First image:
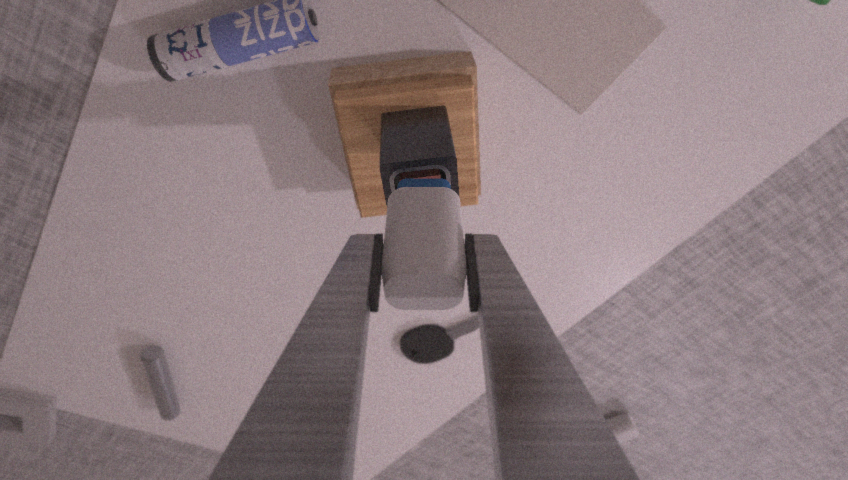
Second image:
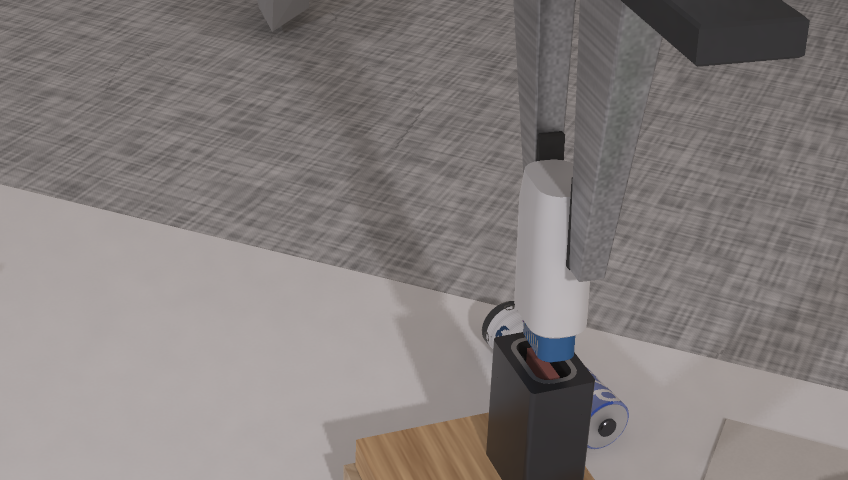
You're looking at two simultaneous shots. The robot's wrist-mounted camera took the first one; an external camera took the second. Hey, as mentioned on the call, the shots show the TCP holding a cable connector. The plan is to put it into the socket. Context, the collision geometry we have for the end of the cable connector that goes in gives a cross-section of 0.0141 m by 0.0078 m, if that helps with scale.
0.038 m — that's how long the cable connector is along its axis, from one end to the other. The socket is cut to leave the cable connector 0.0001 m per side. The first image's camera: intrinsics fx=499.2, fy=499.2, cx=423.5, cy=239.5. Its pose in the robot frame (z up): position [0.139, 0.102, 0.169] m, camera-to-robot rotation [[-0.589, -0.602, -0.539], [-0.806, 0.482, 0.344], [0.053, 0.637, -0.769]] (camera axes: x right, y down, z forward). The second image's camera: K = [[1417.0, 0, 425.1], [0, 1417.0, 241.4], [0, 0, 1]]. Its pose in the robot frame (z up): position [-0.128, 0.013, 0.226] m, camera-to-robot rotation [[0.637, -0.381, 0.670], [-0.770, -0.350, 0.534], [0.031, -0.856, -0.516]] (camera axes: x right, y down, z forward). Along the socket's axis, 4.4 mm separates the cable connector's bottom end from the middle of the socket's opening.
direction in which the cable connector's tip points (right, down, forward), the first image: [0.00, -0.64, 0.76]
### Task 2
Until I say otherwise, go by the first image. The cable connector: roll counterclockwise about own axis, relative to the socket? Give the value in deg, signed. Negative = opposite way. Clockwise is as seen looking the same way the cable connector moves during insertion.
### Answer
-5.8
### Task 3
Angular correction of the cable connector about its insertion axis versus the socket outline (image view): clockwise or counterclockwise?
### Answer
counterclockwise
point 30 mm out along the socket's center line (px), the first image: [426, 254]
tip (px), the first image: [424, 190]
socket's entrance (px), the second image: [543, 359]
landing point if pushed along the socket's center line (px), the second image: [546, 361]
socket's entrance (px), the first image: [420, 182]
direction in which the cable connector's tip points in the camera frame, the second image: [-0.01, 0.88, 0.47]
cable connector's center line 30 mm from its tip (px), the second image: [556, 213]
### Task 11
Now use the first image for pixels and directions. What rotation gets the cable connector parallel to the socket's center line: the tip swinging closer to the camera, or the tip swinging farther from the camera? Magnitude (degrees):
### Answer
farther, 0.3 degrees
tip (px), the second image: [548, 343]
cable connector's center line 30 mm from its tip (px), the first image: [424, 267]
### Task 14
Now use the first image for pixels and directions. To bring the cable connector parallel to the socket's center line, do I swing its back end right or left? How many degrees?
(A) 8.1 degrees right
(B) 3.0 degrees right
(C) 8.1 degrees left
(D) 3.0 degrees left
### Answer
B
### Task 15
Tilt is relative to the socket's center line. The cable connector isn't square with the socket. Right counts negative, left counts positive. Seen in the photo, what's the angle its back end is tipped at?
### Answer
3.0°
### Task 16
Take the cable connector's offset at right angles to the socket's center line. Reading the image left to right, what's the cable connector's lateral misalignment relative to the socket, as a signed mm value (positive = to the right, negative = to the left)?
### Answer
+0.8 mm
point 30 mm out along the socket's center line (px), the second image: [554, 235]
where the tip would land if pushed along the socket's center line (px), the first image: [423, 181]
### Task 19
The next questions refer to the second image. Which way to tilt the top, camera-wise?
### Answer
Toward the camera.
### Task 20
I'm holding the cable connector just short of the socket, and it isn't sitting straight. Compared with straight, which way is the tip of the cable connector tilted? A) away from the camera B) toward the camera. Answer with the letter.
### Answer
B
